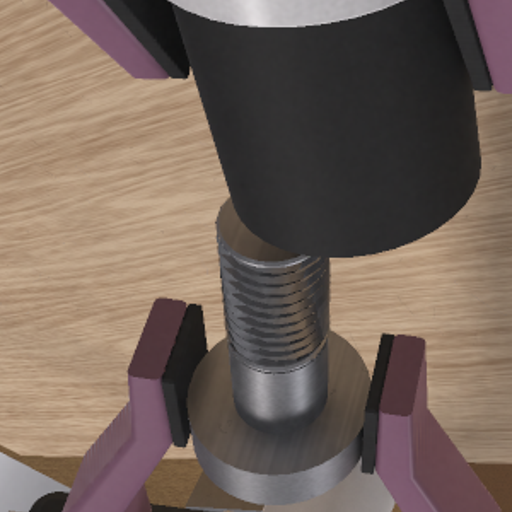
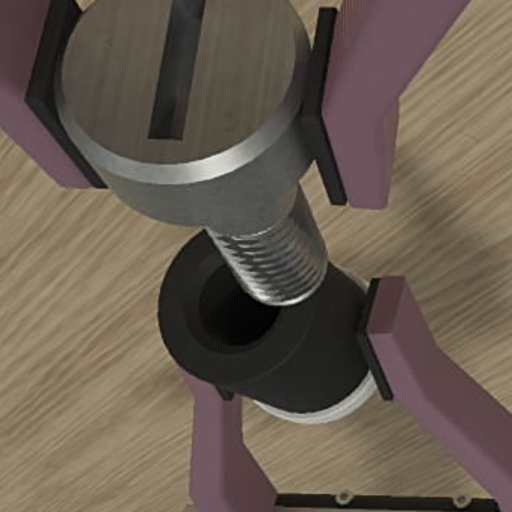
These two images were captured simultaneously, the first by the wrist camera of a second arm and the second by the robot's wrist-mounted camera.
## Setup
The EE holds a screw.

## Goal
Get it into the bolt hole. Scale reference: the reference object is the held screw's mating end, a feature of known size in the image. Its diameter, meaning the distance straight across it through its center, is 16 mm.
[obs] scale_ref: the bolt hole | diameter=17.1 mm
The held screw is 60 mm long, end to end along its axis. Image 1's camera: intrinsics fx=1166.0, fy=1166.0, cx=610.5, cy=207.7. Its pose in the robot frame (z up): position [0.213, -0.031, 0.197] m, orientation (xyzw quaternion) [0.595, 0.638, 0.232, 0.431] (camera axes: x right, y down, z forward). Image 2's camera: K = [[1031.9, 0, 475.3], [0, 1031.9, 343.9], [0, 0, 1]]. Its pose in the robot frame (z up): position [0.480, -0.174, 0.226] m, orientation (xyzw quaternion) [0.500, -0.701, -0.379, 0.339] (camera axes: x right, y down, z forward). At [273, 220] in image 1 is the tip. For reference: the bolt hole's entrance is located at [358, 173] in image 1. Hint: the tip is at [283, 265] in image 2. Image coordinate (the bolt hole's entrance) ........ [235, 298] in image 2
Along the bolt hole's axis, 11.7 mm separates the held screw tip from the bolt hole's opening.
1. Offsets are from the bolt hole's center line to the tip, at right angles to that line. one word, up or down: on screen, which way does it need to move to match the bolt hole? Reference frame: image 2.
down
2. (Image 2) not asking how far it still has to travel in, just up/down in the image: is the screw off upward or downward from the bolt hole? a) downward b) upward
b
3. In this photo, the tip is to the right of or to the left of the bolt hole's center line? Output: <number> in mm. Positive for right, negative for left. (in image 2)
+14.7
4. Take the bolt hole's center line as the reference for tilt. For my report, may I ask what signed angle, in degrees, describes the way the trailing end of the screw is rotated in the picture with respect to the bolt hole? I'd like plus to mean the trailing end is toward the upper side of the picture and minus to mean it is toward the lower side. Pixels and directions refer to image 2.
+6°
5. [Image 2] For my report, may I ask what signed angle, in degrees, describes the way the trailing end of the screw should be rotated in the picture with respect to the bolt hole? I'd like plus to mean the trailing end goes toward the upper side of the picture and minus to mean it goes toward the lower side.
-6°
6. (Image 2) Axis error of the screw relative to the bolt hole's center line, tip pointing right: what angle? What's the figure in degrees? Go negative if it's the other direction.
-12
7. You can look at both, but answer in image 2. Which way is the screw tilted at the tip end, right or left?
Left
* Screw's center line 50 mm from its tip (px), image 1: [281, 402]
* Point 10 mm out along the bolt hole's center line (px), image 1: [369, 229]
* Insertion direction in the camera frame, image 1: [-0.01, -0.74, -0.67]
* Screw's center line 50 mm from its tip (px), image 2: [202, 106]
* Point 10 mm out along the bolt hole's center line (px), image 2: [208, 283]
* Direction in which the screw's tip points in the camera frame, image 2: [0.03, 0.32, 0.95]
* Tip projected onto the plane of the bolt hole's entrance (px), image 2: [309, 283]
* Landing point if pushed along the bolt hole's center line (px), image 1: [255, 156]
